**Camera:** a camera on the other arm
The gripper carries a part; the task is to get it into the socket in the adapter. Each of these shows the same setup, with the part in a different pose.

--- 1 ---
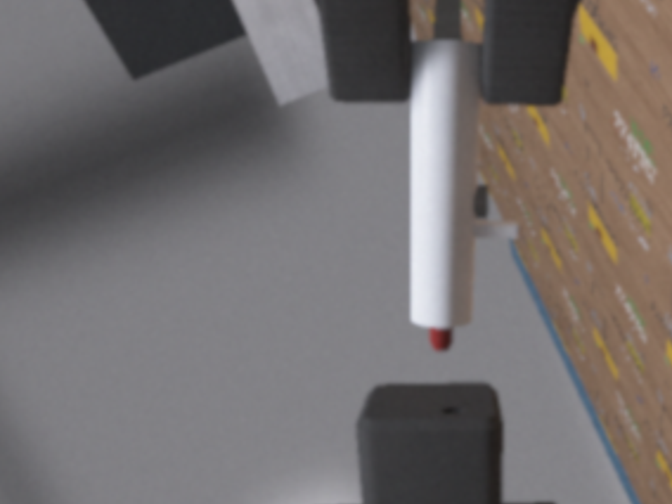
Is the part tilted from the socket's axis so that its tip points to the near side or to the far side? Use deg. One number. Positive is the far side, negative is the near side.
4

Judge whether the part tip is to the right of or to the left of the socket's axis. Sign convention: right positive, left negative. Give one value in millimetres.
-2
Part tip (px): (441, 349)
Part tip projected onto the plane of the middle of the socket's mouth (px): (443, 410)

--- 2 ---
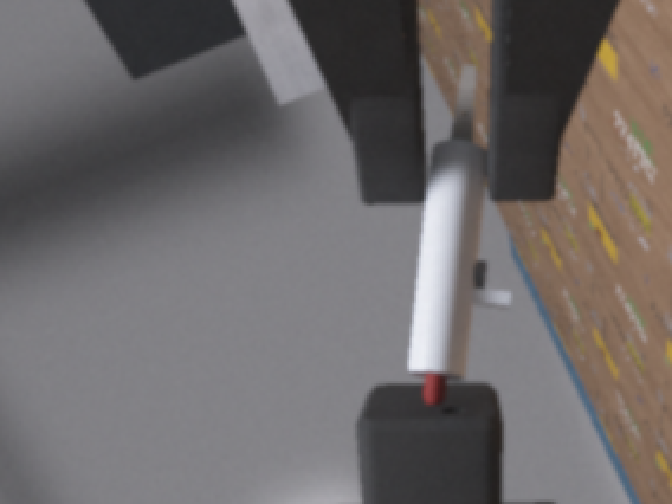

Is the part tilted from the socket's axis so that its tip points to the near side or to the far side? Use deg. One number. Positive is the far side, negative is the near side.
-23

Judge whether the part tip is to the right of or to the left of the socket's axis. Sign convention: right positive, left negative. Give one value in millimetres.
-3
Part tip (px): (433, 404)
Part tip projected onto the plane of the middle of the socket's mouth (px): (434, 407)

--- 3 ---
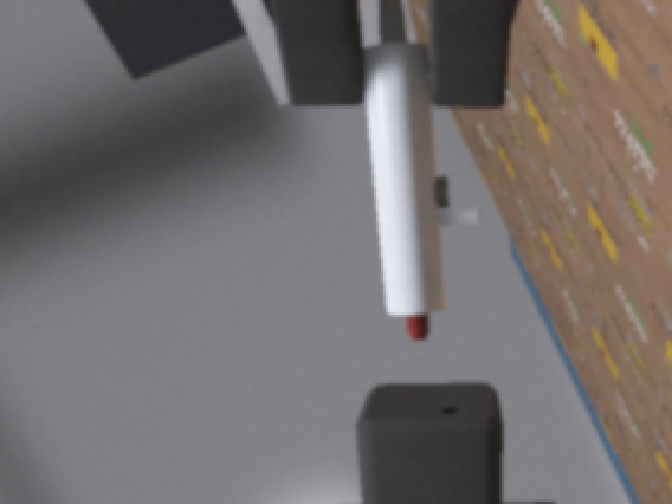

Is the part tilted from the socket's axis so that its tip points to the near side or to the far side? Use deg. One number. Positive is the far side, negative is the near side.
-2

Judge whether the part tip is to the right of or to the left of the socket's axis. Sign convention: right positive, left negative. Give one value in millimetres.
-5
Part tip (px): (419, 339)
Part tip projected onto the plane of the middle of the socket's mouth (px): (422, 401)

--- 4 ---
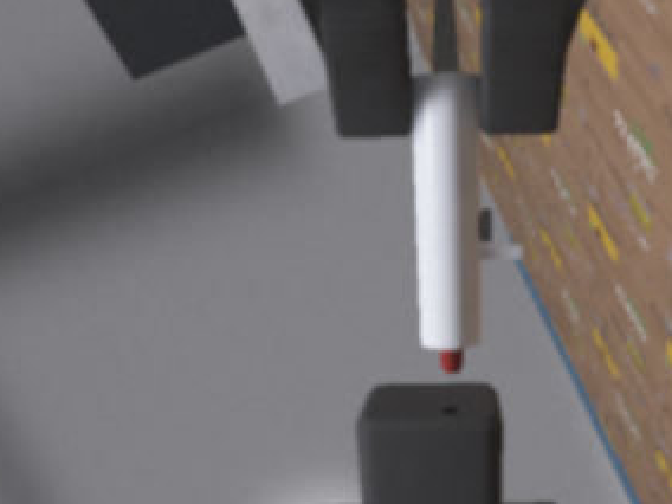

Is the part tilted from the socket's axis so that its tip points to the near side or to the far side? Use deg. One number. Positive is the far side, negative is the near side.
-1

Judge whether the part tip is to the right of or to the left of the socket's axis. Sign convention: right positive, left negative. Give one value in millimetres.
0
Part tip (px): (452, 372)
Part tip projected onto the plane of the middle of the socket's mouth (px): (453, 410)

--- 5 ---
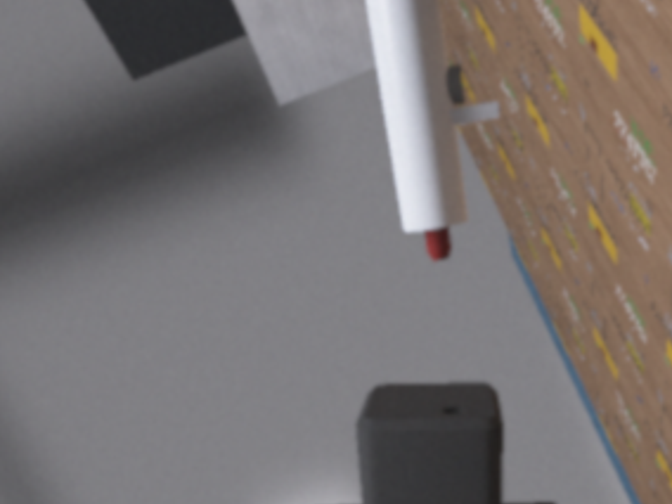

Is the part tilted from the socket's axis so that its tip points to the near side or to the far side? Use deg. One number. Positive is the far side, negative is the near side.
0

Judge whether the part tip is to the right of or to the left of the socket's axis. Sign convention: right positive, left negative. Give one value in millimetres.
-1
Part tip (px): (441, 259)
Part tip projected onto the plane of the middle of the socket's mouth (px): (445, 413)
